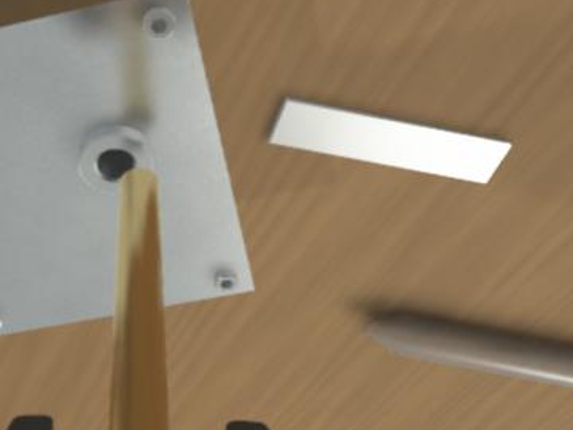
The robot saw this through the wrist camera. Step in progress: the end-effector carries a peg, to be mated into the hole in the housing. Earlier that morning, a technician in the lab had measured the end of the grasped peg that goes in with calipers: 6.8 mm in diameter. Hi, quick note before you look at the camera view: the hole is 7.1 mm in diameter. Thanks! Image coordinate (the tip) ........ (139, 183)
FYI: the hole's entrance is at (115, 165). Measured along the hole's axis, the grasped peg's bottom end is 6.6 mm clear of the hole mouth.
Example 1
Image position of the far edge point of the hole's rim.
(115, 180)
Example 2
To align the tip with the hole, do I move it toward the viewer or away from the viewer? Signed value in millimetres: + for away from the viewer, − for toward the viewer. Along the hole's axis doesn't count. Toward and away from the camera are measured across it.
1.6
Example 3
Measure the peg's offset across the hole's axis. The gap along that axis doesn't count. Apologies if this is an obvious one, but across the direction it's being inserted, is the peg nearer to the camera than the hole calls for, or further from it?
nearer
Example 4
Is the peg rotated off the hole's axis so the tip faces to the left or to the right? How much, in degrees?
right, 1 deg
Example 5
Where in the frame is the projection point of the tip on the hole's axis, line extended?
(114, 190)
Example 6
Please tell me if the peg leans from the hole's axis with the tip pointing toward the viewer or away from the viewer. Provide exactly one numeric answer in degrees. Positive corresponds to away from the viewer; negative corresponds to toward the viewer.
0
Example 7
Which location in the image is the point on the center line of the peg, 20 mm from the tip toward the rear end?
(139, 278)
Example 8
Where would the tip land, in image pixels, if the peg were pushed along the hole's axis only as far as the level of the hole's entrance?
(139, 159)
